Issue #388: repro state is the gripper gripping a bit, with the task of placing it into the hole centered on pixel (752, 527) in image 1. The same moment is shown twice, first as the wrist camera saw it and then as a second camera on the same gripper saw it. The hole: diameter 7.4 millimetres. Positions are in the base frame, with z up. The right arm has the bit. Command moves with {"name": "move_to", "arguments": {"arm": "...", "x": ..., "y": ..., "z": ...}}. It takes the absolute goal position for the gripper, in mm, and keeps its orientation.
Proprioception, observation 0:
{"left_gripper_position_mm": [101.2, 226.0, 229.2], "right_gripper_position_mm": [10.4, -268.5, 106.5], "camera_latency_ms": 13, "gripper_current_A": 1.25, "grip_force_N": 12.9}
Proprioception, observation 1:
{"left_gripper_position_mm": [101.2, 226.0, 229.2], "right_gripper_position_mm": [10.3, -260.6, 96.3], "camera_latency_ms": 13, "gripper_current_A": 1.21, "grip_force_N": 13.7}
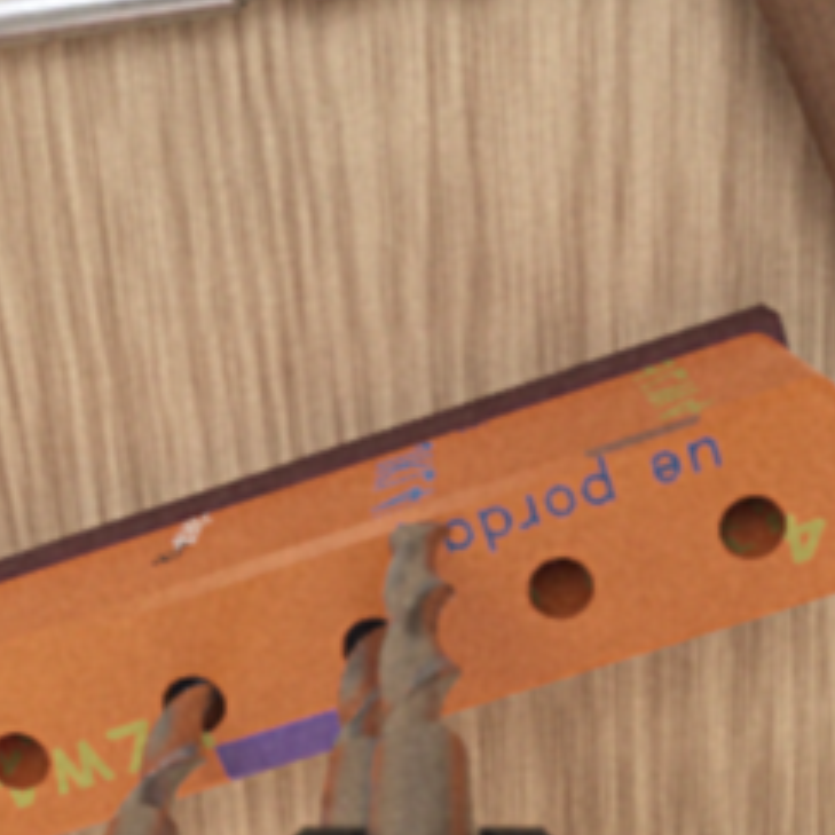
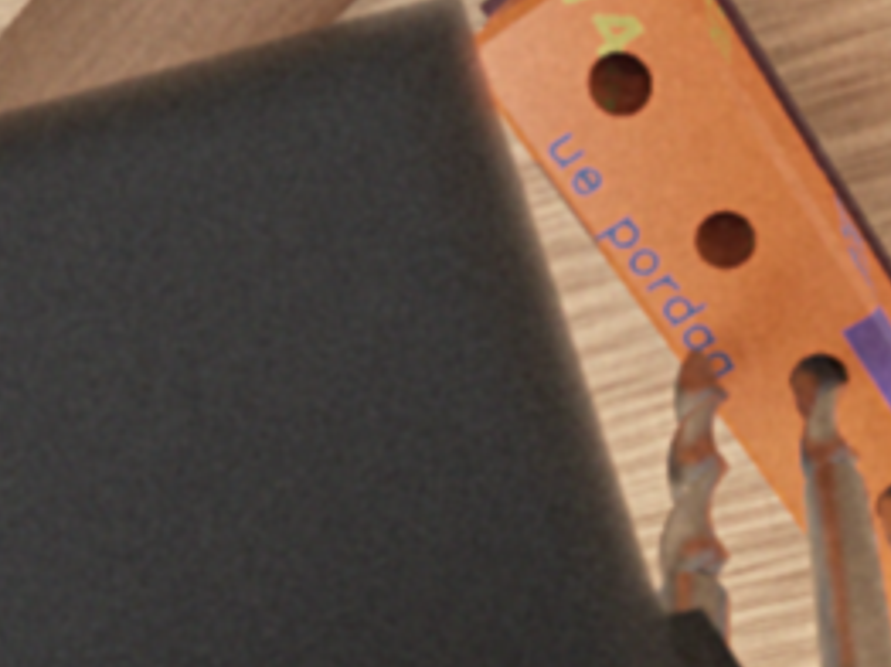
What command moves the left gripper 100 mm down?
{"name": "move_to", "arguments": {"arm": "left", "x": 101.2, "y": 226.0, "z": 129.2}}
